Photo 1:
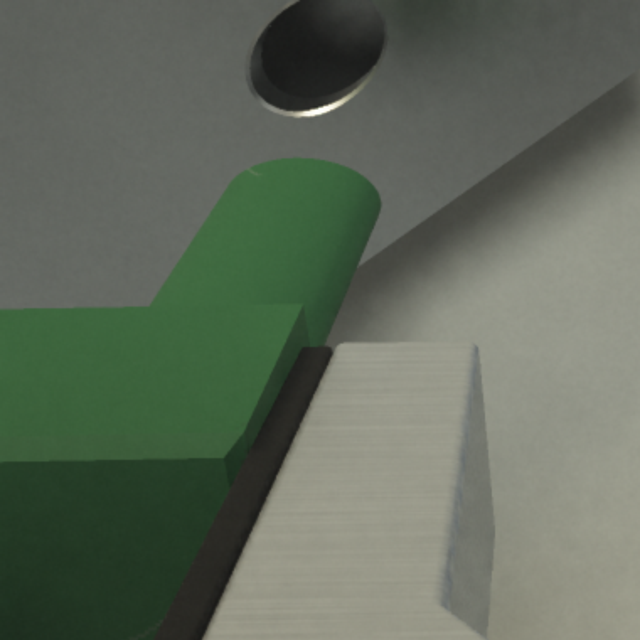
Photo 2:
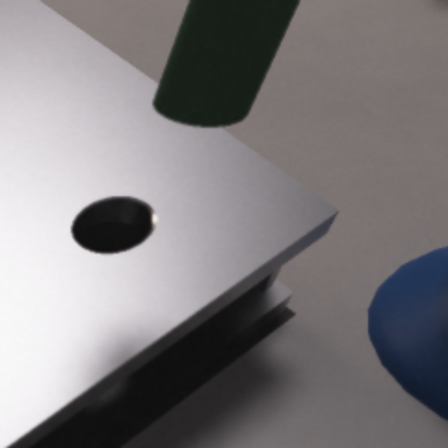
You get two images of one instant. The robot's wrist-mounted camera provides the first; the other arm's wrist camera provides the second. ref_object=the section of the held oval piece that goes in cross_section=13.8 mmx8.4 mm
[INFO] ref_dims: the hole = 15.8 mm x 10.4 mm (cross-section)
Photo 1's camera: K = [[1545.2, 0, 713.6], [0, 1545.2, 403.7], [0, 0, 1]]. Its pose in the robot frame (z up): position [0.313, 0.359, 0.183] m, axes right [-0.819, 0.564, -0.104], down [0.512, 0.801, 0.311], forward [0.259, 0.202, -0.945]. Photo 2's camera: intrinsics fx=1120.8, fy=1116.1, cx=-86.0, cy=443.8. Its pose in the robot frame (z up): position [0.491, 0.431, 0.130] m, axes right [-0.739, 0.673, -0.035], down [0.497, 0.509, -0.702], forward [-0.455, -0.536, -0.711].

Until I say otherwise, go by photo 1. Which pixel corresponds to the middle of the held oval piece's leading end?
(302, 202)
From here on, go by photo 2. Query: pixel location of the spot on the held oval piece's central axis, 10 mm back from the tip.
(226, 44)
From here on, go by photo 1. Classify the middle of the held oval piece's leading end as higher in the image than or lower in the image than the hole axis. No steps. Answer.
lower
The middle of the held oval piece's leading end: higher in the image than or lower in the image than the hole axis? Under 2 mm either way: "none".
lower
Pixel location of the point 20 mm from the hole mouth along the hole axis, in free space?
(269, 114)
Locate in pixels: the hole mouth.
(316, 53)
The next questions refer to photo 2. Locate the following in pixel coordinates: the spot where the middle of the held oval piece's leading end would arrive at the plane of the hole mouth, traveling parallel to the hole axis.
(146, 250)
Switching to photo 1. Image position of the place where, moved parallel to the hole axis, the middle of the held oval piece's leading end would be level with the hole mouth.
(360, 108)
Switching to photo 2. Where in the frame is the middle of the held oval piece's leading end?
(201, 106)
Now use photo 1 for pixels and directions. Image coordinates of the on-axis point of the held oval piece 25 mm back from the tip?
(232, 334)
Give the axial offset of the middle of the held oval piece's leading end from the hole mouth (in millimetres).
27
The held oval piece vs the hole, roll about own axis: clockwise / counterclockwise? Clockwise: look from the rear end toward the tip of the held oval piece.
clockwise
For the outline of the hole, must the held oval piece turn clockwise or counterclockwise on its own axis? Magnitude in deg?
34.5 deg counterclockwise
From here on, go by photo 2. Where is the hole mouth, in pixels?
(114, 224)
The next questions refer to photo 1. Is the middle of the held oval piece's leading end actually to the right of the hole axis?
yes
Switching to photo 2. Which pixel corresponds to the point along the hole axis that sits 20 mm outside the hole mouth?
(149, 122)
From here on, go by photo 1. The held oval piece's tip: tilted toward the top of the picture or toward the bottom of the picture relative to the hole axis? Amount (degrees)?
2.0 deg up
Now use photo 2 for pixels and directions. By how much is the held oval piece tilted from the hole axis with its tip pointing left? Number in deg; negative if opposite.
1.1
